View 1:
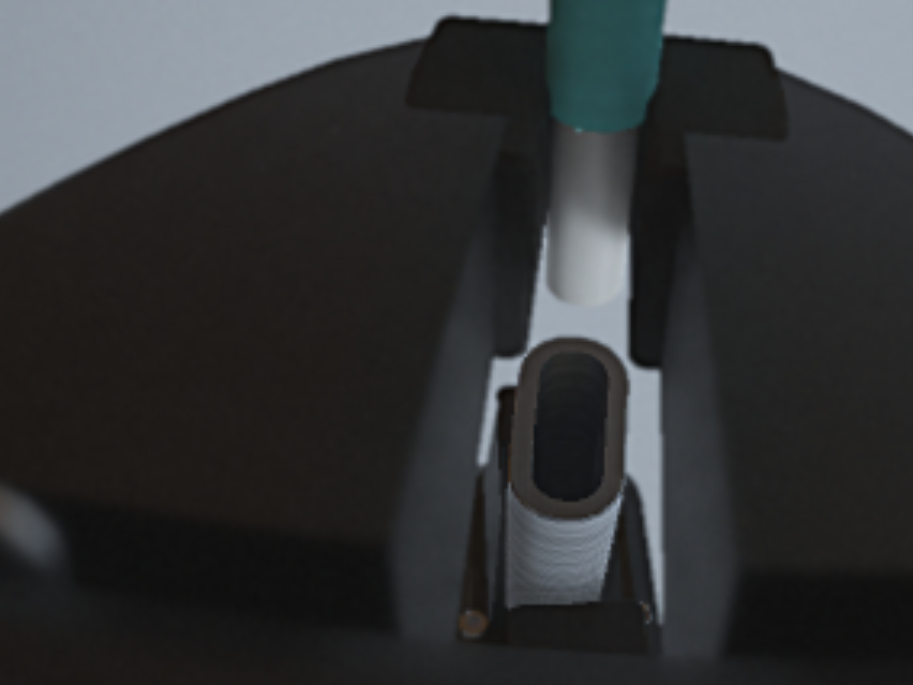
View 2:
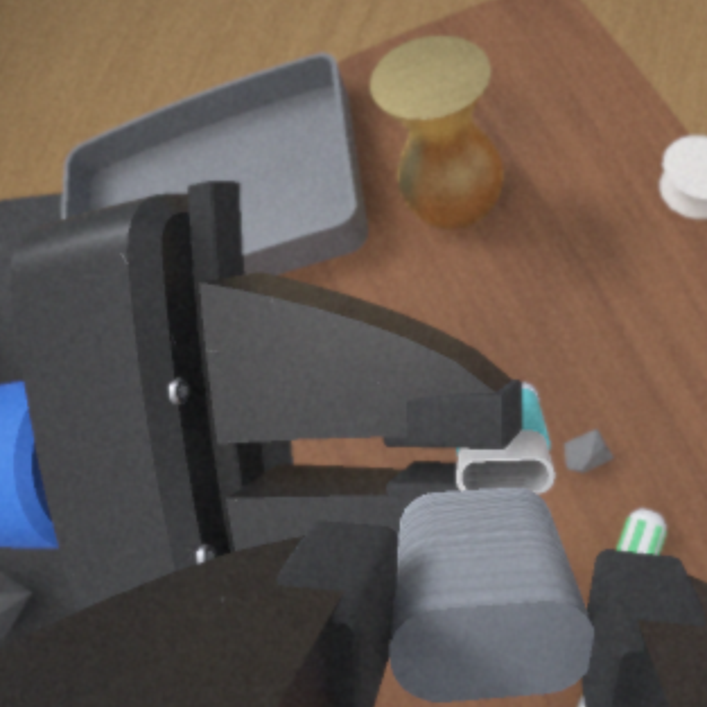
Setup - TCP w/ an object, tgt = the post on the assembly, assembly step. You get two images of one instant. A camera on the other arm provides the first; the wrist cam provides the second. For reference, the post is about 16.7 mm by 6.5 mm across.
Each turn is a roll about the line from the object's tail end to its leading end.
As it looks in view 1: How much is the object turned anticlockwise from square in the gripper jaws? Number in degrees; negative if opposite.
-8
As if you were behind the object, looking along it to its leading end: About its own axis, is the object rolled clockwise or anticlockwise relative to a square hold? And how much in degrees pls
anticlockwise, 8°
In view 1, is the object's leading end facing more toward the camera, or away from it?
toward
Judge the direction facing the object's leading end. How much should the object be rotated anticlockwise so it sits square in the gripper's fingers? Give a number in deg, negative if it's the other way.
8
